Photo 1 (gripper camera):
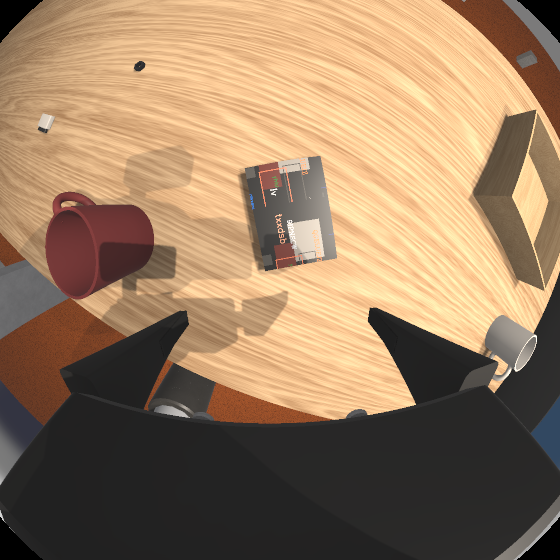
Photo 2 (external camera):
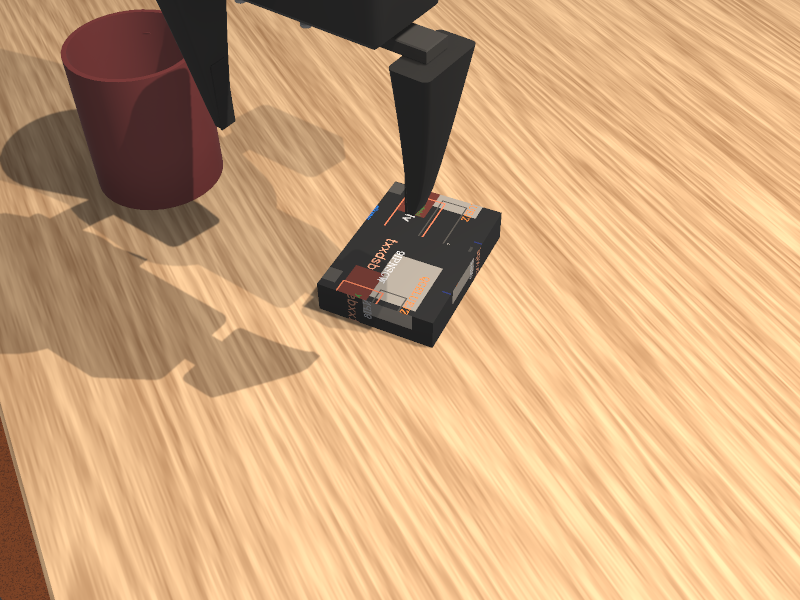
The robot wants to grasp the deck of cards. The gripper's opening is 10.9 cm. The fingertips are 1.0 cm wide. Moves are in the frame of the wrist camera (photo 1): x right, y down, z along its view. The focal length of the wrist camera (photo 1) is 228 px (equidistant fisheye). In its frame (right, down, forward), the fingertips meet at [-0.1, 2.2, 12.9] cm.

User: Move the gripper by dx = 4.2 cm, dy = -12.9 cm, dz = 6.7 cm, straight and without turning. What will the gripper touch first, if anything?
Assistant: The deck of cards

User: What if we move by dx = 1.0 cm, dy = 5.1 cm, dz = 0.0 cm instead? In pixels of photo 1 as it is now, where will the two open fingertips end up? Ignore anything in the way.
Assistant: [208, 395] and [375, 389]

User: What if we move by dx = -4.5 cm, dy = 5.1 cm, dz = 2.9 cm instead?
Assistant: [156, 370] and [291, 377]

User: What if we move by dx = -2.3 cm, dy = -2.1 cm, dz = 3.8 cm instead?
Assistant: [179, 282] and [321, 280]

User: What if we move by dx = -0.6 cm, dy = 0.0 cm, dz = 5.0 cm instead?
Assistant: [204, 307] and [338, 305]

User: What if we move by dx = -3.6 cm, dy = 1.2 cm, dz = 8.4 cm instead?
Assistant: [188, 314] and [298, 314]

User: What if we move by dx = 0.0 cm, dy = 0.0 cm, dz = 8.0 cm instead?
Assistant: [220, 303] and [336, 302]

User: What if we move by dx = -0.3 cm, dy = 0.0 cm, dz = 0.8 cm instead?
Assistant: [188, 315] and [359, 312]

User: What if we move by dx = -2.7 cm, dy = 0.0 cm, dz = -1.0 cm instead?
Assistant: [142, 317] and [329, 319]
